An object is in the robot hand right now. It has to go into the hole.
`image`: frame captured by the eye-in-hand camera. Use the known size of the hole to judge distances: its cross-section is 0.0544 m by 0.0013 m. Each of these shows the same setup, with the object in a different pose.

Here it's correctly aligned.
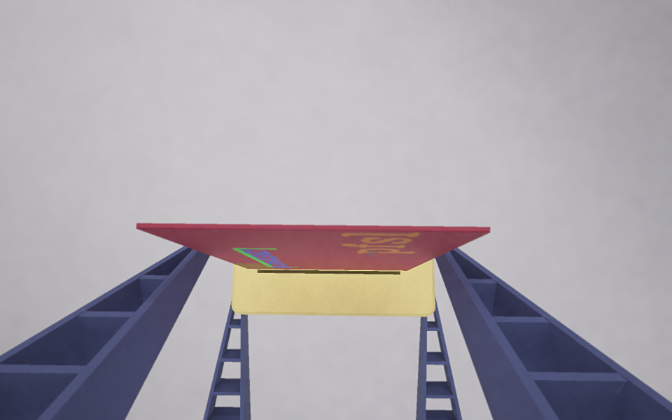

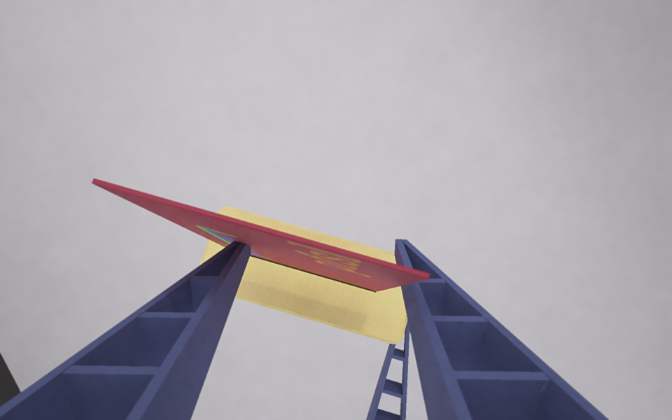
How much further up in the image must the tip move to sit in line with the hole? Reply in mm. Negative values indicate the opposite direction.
0

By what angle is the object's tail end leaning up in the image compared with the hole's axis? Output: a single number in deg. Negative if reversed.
0

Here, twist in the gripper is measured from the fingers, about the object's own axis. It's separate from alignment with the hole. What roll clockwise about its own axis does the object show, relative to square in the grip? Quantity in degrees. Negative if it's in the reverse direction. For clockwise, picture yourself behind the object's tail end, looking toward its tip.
15

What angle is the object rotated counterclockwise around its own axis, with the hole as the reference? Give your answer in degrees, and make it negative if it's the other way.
0
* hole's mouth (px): [303, 269]
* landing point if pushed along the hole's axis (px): [303, 269]
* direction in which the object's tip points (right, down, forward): [0.00, 0.20, 0.98]
